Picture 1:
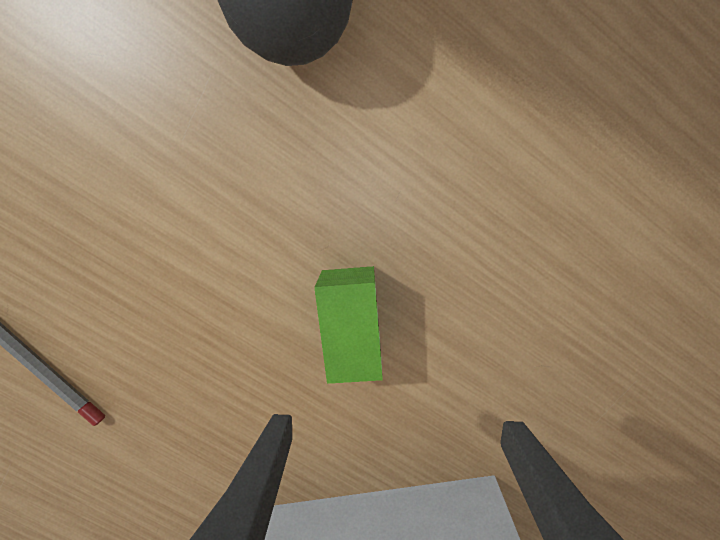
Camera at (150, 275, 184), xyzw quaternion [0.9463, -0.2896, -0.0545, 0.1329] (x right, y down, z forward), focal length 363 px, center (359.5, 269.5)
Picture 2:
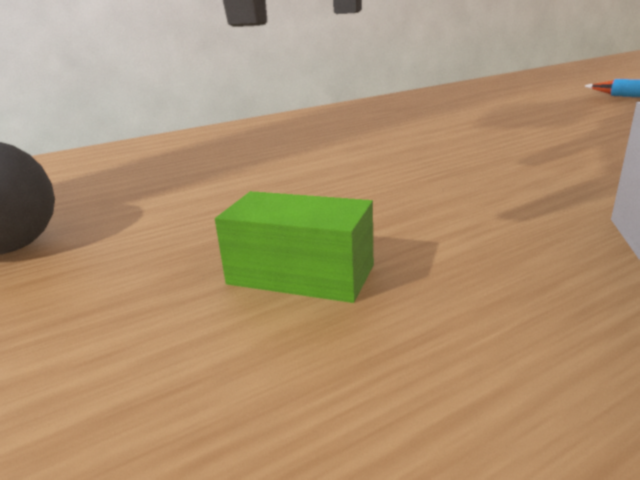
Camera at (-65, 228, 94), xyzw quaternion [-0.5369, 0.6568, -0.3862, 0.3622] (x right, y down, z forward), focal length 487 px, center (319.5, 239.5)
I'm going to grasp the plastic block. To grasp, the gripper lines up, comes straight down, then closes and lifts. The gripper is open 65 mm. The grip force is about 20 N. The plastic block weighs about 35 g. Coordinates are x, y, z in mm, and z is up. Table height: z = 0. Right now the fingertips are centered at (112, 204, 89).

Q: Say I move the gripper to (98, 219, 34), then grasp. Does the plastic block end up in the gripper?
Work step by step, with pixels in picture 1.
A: Open fingertips: (272, 333) and (414, 336)
Their height above the table: 34 mm
Way in: clear.
Between the pads: nothing. They close 7 mm short of it.
Answer: No
